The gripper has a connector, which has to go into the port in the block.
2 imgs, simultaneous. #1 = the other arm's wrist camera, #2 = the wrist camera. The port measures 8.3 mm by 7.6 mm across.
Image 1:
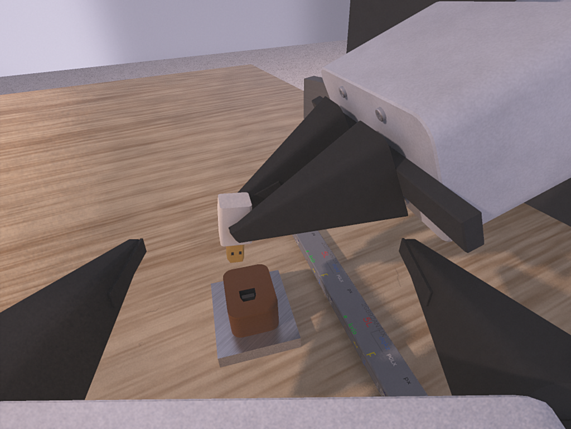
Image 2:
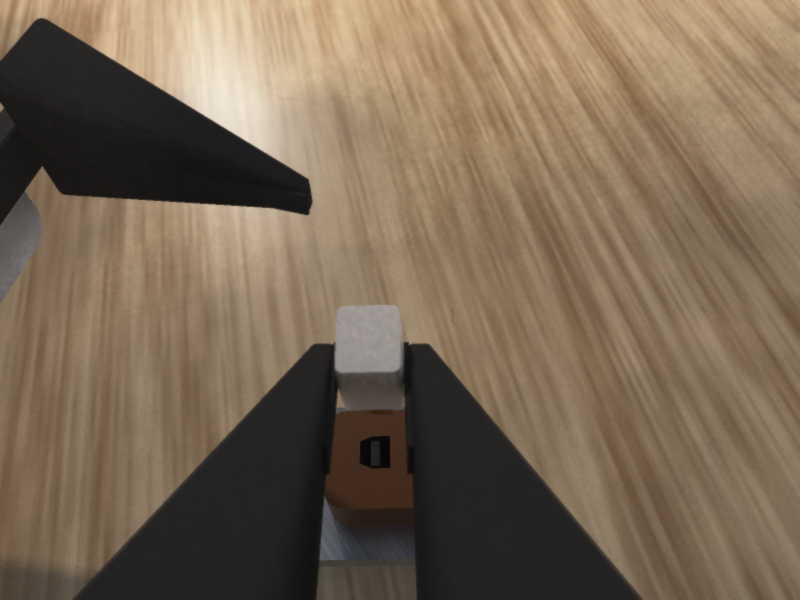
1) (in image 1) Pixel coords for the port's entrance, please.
(247, 294)

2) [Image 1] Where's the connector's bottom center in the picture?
(235, 257)

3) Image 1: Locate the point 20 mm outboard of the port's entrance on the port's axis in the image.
(243, 267)

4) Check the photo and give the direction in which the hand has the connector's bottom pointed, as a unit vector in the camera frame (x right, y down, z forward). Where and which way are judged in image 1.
[-0.08, 0.82, 0.57]

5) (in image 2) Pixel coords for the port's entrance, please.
(375, 452)

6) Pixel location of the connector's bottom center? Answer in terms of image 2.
(376, 397)

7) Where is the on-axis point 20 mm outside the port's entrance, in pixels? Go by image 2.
(370, 420)

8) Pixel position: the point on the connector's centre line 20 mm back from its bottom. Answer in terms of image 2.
(371, 363)

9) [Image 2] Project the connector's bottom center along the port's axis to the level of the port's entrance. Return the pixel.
(381, 440)

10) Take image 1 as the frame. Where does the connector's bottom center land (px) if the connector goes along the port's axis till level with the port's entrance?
(241, 293)

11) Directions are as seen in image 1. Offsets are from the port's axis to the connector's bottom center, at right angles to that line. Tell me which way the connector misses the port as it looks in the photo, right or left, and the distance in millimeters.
Left, 3.2 millimeters

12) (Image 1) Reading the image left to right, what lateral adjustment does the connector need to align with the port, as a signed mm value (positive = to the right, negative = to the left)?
+3.2 mm

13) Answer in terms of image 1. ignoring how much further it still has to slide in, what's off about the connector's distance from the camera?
it's too far

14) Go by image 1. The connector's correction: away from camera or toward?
Toward the camera.

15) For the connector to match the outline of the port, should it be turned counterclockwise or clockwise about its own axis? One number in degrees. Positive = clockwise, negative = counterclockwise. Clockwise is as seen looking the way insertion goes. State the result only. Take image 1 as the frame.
0

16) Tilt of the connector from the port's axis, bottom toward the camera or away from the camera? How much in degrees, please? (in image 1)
0°

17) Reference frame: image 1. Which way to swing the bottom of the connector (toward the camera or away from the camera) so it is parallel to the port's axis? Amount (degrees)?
0°

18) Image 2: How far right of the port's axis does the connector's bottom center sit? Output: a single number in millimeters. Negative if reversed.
2.1

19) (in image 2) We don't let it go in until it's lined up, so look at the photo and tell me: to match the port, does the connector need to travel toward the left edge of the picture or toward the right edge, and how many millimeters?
Toward the left edge, 2.1 mm
